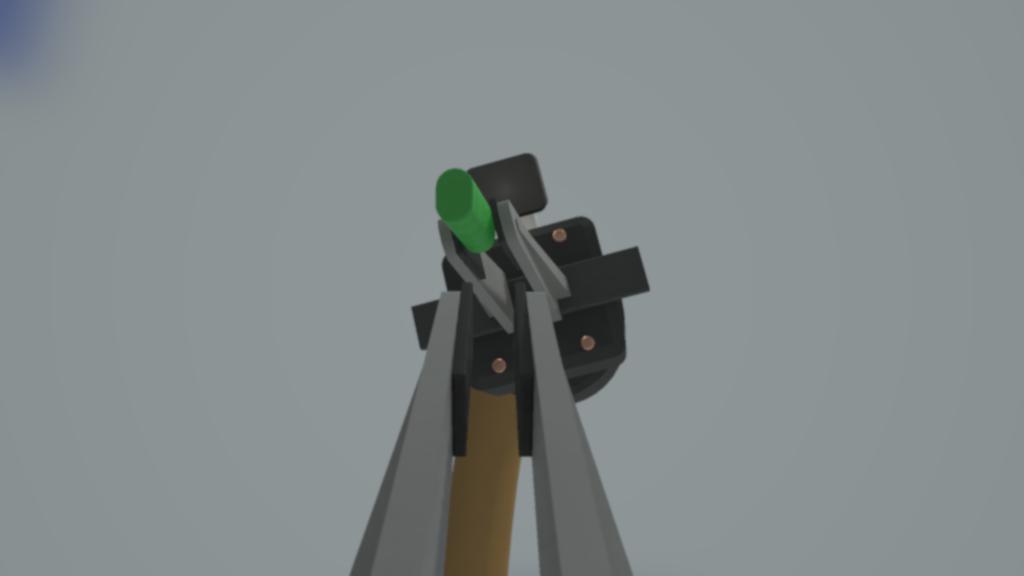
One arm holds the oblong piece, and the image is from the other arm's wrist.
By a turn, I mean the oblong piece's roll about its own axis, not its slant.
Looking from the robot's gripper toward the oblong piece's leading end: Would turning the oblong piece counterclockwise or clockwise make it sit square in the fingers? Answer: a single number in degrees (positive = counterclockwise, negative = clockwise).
-14
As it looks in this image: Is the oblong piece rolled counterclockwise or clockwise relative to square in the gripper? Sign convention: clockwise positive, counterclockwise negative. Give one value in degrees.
14
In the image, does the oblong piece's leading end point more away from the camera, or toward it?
Toward
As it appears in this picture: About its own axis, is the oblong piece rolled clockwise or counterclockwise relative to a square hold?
Clockwise
